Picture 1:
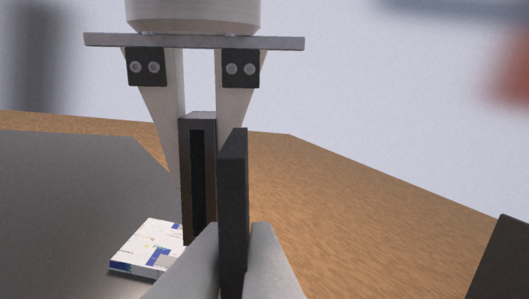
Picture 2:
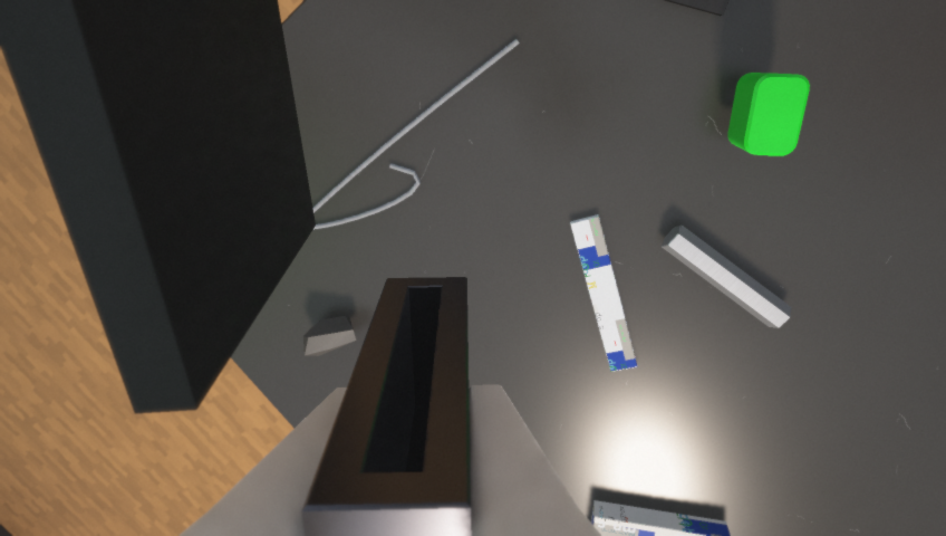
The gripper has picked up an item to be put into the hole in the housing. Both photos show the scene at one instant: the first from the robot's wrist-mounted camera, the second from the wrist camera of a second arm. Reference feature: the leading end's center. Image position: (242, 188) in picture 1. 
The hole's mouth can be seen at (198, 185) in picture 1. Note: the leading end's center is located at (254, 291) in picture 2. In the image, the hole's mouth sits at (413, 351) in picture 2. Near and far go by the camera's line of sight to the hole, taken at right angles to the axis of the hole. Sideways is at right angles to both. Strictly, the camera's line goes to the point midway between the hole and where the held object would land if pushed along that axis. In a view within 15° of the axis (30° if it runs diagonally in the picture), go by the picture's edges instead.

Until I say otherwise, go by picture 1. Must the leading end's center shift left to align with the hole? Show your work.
Leading end at (242, 188), hole at (198, 185)
Gap along the axis ≈ 12.3 mm
Pushed straight in, it lands at (243, 179)
Its miss has a component of 40.0 px right
Scale that way ≈ 2.04 px/mm
Offset = 40.0 / 2.04 = 19.6 mm
Answer: yes
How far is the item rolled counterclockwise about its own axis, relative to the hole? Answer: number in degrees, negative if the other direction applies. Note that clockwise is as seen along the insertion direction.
2
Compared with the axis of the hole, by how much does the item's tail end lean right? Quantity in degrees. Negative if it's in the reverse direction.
0
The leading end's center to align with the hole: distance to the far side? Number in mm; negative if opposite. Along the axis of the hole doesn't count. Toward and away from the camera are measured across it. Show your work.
Picture 1: leading end at (242, 188), hole at (198, 185)
Picture 2: leading end at (254, 291), hole at (413, 351)
Let g be the gap along the axis, d the offset away from picture 1's camera, and s the offset to the right in picture 1
s ≈ 19.7 mm
In picture 1 it looks -8.5 mm out along the axis: 0.39 g + 0.91 d - 0.15 s = -8.5
In picture 2 it looks 10.3 mm out along the axis: 0.88 g + 0.42 d + 0.22 s = 10.3
Solving: g = 12.2 mm, d = -11.3 mm
Answer: 11.3
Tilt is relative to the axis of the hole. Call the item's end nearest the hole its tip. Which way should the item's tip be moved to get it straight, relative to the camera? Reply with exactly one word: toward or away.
toward
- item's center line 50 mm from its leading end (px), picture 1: (237, 236)
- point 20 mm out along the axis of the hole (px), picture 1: (188, 201)
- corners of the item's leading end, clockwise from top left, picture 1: (233, 127), (247, 127), (249, 244), (236, 245)
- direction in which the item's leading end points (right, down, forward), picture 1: [-0.05, -0.16, 0.99]
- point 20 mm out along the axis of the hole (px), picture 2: (407, 231)
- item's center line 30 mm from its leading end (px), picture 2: (204, 74)
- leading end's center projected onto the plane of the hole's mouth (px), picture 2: (265, 365)
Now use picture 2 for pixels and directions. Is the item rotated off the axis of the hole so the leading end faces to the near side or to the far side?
far side
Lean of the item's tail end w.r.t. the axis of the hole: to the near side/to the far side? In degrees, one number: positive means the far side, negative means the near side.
-3
